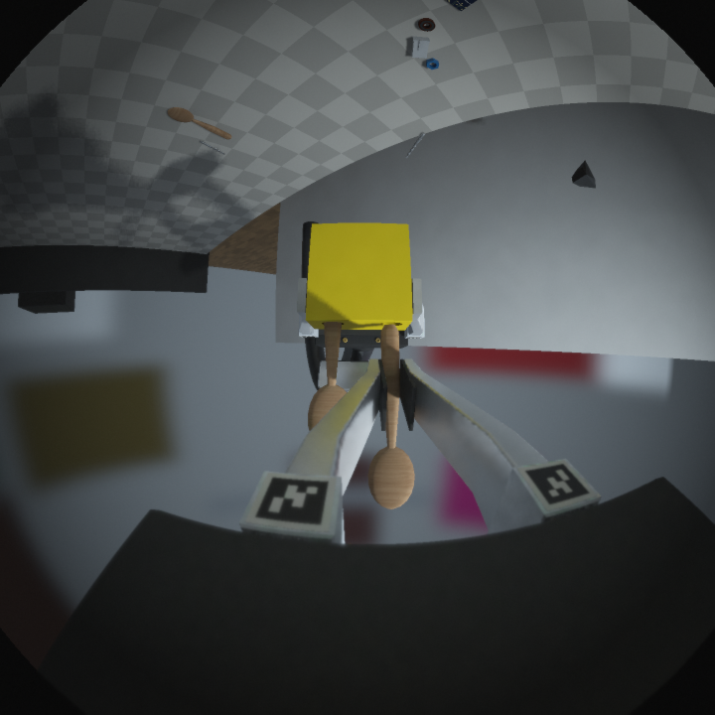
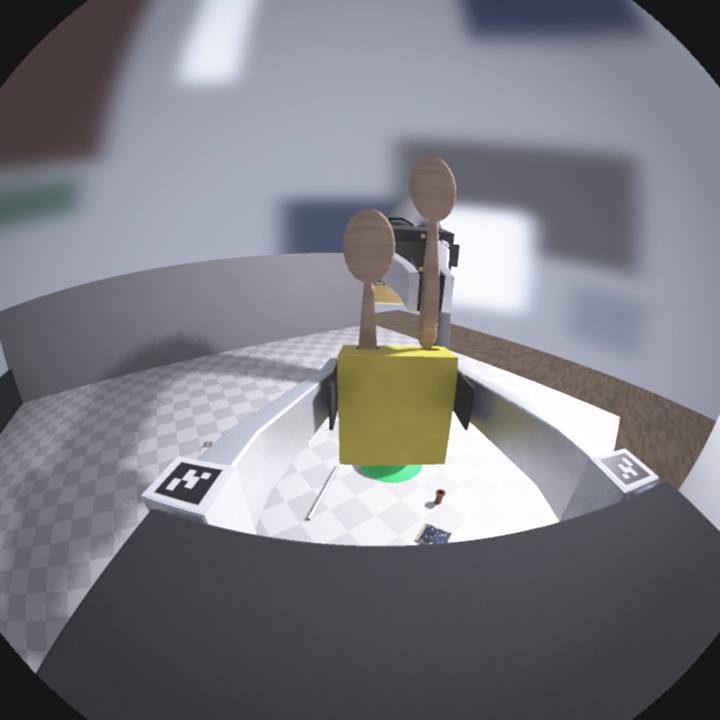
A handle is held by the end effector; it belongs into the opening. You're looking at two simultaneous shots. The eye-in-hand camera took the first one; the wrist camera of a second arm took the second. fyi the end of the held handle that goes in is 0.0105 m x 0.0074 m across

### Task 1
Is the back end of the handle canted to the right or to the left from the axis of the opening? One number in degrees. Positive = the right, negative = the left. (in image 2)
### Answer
2
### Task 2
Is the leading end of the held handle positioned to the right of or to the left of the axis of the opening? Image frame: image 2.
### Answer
Left
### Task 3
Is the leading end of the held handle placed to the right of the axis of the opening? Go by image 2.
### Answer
No
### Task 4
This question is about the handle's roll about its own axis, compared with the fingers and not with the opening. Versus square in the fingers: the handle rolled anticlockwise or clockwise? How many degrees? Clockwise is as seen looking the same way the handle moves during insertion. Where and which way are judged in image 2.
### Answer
Anticlockwise, 8 deg
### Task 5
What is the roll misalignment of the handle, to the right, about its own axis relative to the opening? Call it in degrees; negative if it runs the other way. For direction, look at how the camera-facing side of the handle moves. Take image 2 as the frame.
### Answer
8
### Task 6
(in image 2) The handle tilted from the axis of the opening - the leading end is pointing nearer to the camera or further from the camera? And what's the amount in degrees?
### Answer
Further, 1 deg
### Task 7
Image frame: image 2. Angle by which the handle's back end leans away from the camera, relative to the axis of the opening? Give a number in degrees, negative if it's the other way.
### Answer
-1
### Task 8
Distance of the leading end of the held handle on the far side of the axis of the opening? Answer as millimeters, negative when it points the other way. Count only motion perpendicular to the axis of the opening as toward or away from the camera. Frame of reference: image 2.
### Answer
2
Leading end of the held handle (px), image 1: [389, 325]
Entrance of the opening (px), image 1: [391, 324]
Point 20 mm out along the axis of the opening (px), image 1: [391, 358]
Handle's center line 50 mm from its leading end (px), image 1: [391, 412]
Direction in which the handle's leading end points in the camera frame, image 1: [-0.02, -1.00, 0.05]
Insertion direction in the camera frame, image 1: [0.01, -1.00, 0.07]
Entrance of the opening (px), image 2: [428, 349]
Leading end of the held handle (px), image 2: [426, 346]
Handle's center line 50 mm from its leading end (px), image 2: [432, 257]
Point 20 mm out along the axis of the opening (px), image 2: [430, 313]
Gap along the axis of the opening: 1 mm
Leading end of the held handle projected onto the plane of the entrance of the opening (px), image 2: [426, 348]
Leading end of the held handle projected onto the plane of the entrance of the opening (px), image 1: [389, 323]
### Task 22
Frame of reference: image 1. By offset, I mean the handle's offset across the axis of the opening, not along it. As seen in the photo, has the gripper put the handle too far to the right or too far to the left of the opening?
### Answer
It has put it too far to the left.
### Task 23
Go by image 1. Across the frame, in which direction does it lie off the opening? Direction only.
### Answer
left
